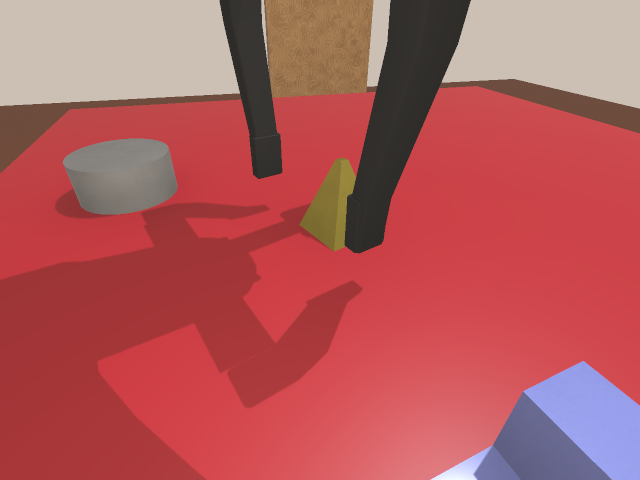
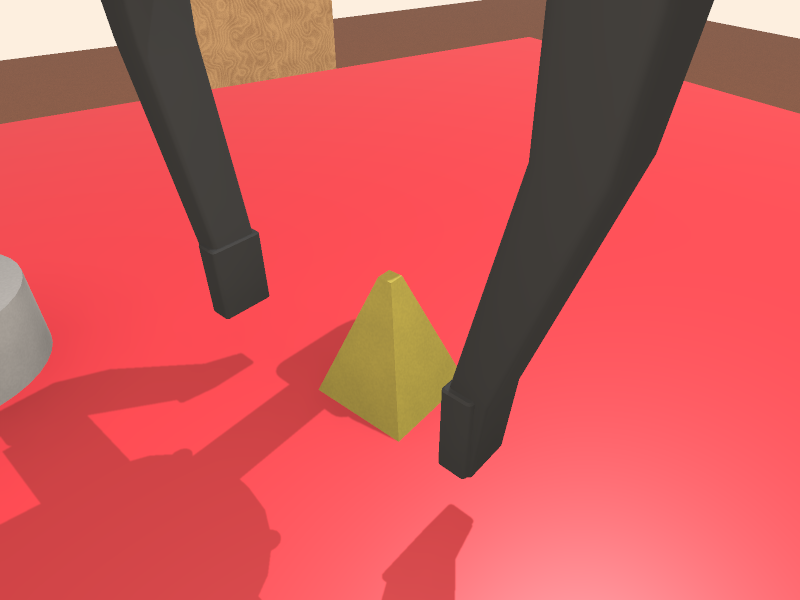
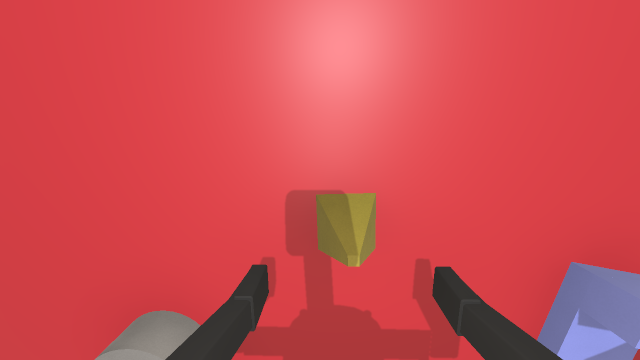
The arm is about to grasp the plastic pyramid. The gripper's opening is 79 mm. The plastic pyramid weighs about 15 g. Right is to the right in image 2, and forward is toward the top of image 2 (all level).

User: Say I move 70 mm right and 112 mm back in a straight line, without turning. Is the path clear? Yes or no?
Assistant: No
